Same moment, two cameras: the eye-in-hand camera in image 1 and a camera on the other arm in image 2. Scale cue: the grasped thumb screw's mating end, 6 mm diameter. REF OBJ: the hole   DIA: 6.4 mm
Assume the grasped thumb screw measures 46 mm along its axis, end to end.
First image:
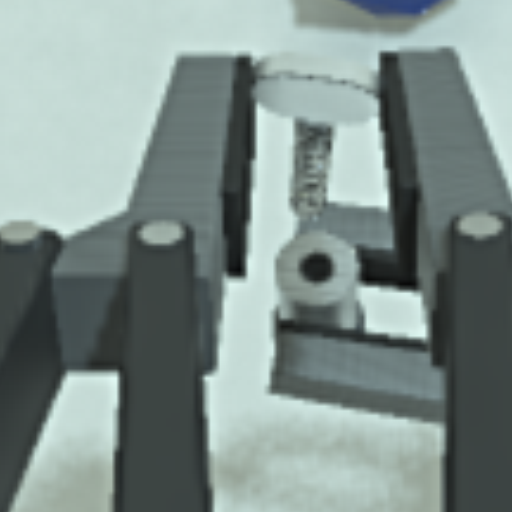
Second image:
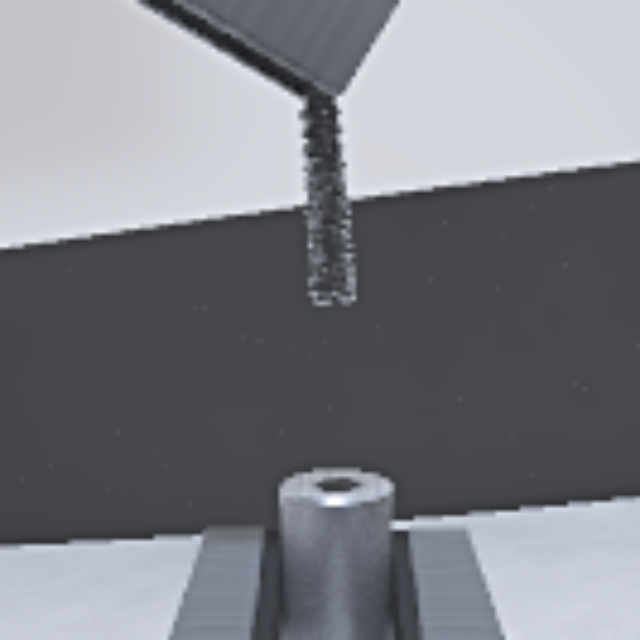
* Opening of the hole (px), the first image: [316, 267]
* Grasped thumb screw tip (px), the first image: [307, 204]
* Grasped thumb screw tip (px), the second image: [333, 300]
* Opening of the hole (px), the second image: [336, 484]
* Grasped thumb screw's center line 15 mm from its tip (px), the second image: [325, 187]
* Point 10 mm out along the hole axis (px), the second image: [336, 412]
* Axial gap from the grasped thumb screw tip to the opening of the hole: 25.0 mm
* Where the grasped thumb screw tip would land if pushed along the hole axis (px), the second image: [333, 482]
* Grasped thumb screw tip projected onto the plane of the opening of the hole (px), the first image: [310, 268]

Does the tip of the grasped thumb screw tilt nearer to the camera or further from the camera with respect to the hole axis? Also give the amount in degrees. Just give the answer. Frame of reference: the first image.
4° further

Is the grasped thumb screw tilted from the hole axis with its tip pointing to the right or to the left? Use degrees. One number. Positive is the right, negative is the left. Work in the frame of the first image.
-3

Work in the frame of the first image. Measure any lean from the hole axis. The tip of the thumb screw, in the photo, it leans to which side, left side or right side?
left

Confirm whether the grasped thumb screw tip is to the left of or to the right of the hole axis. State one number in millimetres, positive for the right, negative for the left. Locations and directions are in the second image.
-0.4
